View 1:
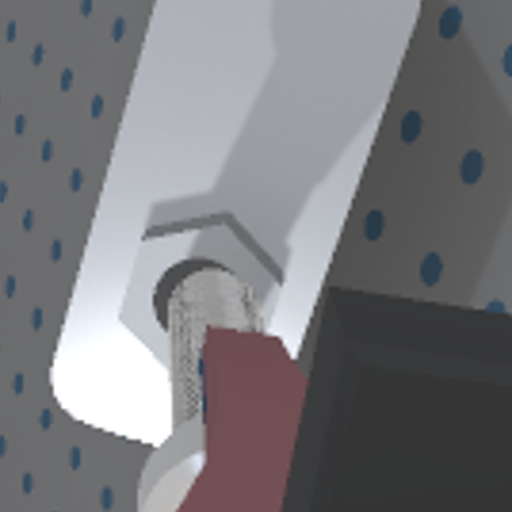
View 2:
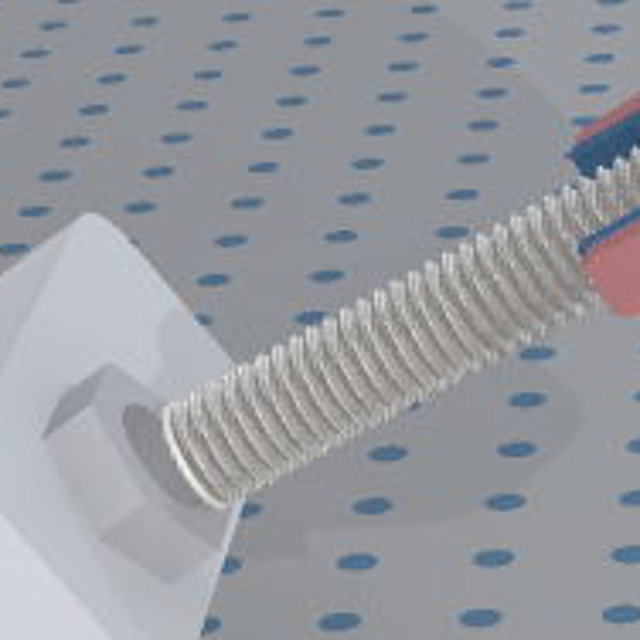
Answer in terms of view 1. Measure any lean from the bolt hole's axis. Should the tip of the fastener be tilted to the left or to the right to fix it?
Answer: The tip should be tilted to the right.
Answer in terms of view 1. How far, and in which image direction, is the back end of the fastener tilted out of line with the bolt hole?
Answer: 7° to the right
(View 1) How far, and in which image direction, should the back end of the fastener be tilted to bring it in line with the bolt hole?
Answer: 7° to the left
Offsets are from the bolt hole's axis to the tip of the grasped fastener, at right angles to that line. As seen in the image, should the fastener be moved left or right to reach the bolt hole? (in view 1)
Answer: Left
